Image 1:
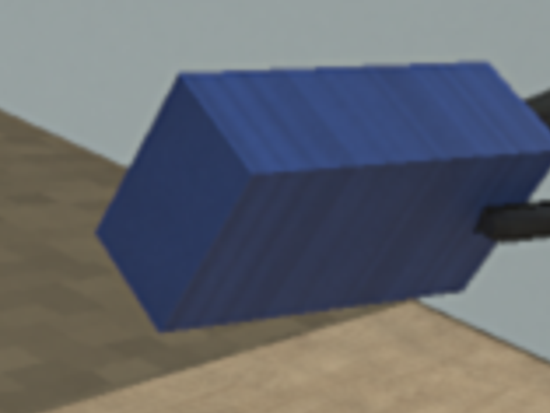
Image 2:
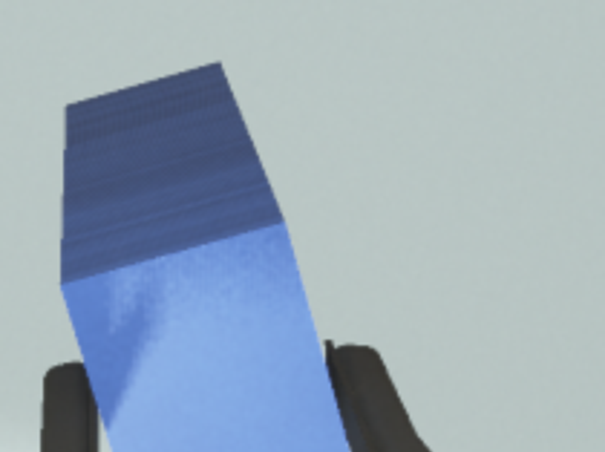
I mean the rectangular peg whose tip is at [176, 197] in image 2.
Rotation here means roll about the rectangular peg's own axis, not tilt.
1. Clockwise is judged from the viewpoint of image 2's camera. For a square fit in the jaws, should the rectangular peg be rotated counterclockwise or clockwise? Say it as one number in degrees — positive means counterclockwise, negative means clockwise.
-13
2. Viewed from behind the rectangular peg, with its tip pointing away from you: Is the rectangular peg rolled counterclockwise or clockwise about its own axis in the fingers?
Counterclockwise
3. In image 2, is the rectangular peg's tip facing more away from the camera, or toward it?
Away
